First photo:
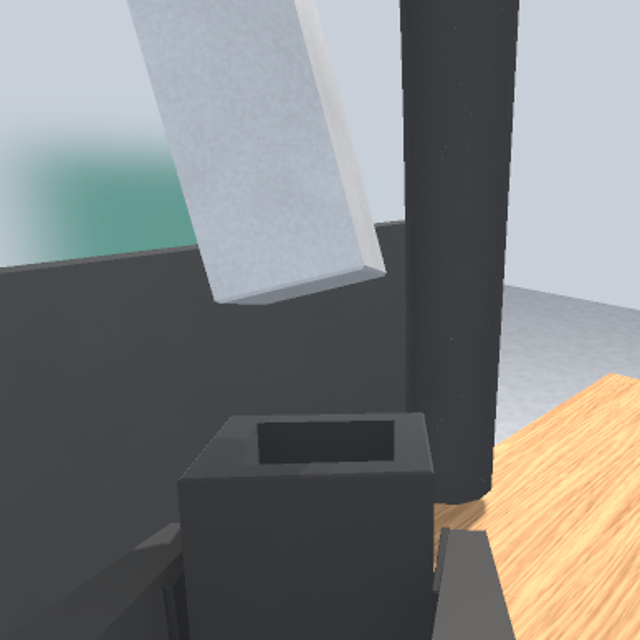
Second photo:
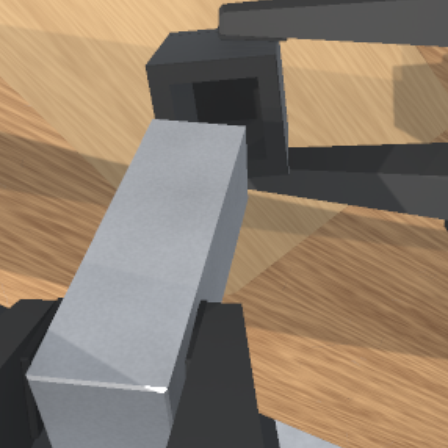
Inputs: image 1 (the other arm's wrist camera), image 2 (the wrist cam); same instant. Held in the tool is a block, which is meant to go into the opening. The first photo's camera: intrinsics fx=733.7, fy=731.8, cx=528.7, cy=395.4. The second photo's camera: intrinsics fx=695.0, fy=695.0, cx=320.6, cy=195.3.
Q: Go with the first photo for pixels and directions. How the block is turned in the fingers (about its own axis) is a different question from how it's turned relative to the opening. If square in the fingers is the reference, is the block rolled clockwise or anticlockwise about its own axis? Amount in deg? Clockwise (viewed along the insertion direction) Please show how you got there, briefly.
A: Across its tip, its midline runs from (244, 304) to (374, 273)
Square in the fingers, that would run from (245, 304) to (373, 273)
So it's rolled about 1° anticlockwise
=> anticlockwise, 1 degree

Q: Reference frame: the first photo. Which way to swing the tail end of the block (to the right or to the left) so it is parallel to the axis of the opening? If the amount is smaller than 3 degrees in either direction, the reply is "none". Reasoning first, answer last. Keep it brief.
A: Tip at (309, 288)
30 mm back along its center line: (258, 103)
If it were straight, that would be at (302, 93)
The difference has a component of 45.2 px to the left
At about 6.74 px/mm, that's 45.2 / 6.74 = 6.7 mm
Its tail end leans asin(6.7 / 30) = 13° that way, so its tip points to the right
=> right

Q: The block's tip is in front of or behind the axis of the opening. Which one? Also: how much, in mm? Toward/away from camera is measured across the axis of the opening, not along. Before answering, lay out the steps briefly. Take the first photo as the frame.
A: The first photo: tip at (309, 288), opening at (320, 440)
The second photo: tip at (202, 159), opening at (219, 122)
Let g be the gap along the axis, d the offset away from the first photo's camera, and s the offset to the right in the first photo
s ≈ -0.9 mm
In the first photo it looks 25.0 mm out along the axis: 0.96 g + 0.28 d = 25.0
In the second photo it looks -1.7 mm across the axis (right is positive): -0.88 d - 0.47 s = -1.7
Solving: g = 25.3 mm, d = 2.4 mm
=> behind, 2.4 mm

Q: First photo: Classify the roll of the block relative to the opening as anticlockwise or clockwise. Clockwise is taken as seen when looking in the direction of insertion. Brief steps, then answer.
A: Across its tip, its midline runs from (244, 304) to (374, 273)
Matched to the opening, that would run from (242, 303) to (374, 273)
So it's rolled about 7° clockwise
=> clockwise

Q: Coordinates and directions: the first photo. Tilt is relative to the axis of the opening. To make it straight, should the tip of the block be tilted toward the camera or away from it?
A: The tip should be tilted 10° away from the camera.

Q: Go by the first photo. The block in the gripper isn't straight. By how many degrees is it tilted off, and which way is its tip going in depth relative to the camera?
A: 10°, tip toward the camera
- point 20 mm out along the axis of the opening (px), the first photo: (316, 322)
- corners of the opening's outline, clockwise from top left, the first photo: (256, 422), (394, 420), (394, 460), (228, 465)
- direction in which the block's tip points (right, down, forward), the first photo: [0.23, 0.96, 0.12]
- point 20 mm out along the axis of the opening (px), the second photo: (212, 147)
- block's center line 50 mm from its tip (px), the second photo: (148, 308)
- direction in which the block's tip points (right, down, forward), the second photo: [0.08, -0.63, 0.78]
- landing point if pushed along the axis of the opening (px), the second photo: (212, 127)
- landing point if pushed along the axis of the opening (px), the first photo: (315, 436)
